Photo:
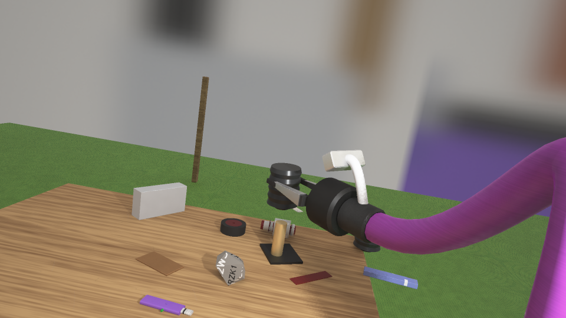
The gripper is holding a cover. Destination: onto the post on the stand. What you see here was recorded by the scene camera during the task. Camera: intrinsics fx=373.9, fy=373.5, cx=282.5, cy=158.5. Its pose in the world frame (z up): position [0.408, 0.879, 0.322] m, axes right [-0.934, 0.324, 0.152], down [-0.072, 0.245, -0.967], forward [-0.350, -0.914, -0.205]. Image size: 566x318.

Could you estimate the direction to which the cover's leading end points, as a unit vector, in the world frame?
[-0.06, -0.02, -1.00]
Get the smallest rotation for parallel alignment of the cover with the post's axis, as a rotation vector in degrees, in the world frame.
[1, -3, 0]
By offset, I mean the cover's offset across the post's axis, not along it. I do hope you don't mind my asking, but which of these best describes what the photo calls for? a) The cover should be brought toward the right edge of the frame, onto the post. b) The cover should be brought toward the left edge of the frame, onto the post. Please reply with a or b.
a
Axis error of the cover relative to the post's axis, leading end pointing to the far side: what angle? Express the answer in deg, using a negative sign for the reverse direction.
+2
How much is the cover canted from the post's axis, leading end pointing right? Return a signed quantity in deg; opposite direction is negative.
+3
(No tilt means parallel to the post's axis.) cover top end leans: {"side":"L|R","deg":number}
{"side":"L","deg":3}
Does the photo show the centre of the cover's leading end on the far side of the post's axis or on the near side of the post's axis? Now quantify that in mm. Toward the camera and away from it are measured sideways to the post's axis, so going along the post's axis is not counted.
Hard to tell from this view: probably between 0.0 mm and 21.0 mm to the far side. A closer look or another angle would help.
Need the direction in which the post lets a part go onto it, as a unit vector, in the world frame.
[0.00, 0.00, -1.00]
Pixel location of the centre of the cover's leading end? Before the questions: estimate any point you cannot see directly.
(281, 207)
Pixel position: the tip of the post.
(281, 222)
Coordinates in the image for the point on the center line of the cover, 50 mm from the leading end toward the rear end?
(284, 181)
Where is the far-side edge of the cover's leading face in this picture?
(282, 204)
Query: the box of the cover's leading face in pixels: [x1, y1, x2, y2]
[274, 204, 289, 210]
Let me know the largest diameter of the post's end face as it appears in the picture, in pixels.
12 px
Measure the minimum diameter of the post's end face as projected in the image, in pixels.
4 px
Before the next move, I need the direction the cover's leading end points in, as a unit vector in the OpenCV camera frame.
[-0.10, 0.97, 0.24]
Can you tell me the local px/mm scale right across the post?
0.5
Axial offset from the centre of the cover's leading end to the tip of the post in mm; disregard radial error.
27.2 mm
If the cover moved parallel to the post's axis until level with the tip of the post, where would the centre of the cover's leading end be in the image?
(279, 221)
